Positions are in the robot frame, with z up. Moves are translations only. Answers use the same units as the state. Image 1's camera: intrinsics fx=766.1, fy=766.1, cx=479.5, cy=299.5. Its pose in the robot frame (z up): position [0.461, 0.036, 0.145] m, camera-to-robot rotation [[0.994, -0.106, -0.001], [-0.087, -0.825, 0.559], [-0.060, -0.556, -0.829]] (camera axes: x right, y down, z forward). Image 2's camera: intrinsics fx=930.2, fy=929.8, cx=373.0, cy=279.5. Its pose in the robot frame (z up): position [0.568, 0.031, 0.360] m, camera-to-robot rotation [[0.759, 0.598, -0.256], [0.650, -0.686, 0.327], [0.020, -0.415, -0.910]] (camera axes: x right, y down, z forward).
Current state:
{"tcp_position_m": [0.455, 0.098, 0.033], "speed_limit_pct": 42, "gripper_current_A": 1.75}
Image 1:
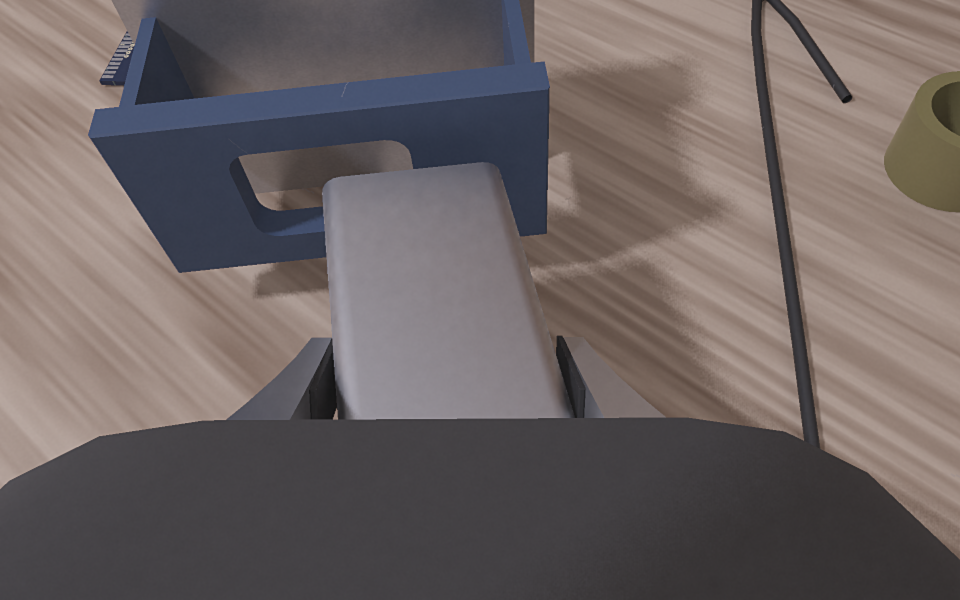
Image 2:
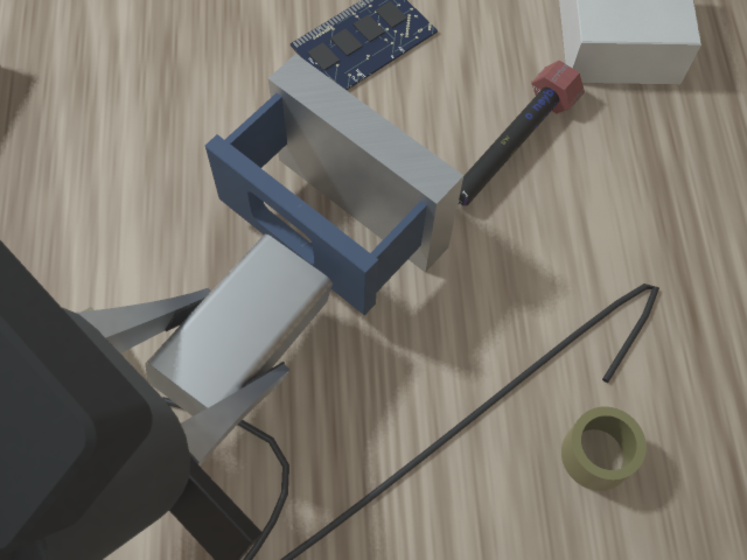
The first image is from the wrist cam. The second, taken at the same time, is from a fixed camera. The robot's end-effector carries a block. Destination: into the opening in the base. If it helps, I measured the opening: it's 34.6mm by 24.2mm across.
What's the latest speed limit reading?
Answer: 42%
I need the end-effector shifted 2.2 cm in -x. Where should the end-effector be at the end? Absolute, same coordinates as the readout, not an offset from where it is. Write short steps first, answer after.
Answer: Now at [0.455, 0.098, 0.033]
Move by [-0.022, 0.000, 0.000]
x: 0.455 - 0.022 = 0.433
y: 0.098 + 0.000 = 0.098
z: 0.033 + 0.000 = 0.033
=> [0.433, 0.098, 0.033]
